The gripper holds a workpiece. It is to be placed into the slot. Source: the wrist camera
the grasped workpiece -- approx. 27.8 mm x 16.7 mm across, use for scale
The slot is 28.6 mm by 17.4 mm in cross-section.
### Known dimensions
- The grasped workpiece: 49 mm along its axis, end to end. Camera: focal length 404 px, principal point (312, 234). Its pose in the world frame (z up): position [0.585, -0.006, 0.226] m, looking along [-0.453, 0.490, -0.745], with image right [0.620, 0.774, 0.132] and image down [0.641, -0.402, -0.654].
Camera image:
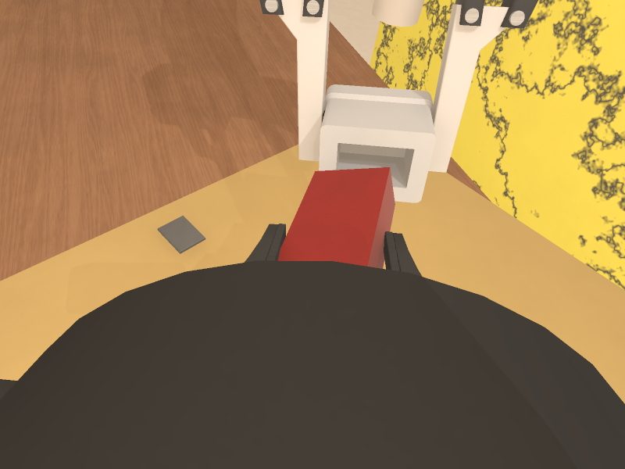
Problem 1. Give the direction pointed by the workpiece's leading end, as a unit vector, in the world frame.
[-0.58, 0.81, -0.03]
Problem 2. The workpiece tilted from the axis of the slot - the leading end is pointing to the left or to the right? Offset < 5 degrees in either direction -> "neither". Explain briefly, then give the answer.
Leading end at (355, 187)
30 mm back along its center line: (337, 243)
If it were straight, that would be at (350, 240)
The difference has a component of 12.4 px to the left
At about 3.13 px/mm, that's 12.4 / 3.13 = 4.0 mm
Its back end leans asin(4.0 / 30) = 8° that way, so its leading end points to the right
=> Right
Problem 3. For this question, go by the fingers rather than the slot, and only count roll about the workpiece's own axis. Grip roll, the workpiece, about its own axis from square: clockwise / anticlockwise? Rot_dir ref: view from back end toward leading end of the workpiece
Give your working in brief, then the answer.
Across its leading end, its midline runs from (320, 188) to (392, 185)
Square in the fingers, that would run from (319, 180) to (392, 193)
So it's rolled about 15° anticlockwise
=> Anticlockwise
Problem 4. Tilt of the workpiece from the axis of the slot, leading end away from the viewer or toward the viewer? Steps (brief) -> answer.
Leading end at (355, 187)
30 mm back along its center line: (337, 243)
If it were straight, that would be at (350, 240)
The difference has a component of 4.5 px away from the viewer
At about 2.33 px/mm, that's 4.5 / 2.33 = 1.9 mm
Its back end leans asin(1.9 / 30) = 4° that way, so its leading end points toward the viewer
=> Toward
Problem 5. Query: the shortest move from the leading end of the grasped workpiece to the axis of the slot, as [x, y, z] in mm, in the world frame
[3.8, 4.1, 3.7]
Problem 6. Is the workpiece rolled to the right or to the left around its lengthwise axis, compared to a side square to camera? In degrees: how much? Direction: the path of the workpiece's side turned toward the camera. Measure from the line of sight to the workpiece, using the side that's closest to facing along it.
24 degrees left
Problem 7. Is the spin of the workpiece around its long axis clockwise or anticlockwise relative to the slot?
Anticlockwise
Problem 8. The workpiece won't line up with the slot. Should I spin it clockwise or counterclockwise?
Spin it 15° clockwise.
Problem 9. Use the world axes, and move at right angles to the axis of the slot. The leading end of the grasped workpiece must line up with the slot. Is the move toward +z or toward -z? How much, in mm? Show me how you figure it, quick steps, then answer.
Move to the right ≈ 6.1 mm, along [0.71, 0.68, 0.17]
Move away from the viewer ≈ -2.7 mm, along [0.21, 0.03, -0.98]
z: 6.1 × 0.17 + -2.7 × -0.98 = 3.7 mm
=> 3.7 mm +z
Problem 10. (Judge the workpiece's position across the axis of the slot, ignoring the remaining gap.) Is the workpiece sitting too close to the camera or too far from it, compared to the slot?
Too far
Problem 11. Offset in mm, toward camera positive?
-2.7 mm
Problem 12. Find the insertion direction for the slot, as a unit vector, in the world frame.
[-0.67, 0.73, -0.12]
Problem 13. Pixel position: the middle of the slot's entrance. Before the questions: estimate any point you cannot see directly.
(373, 166)
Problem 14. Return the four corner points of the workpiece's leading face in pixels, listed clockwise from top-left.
(315, 170), (390, 166), (395, 203), (325, 205)
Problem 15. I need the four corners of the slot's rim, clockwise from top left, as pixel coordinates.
(337, 142), (414, 149), (406, 188), (335, 181)
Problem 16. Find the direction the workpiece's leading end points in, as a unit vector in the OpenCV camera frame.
[0.26, -0.68, 0.68]
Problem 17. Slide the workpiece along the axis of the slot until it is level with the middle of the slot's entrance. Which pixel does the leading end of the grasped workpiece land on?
(356, 171)
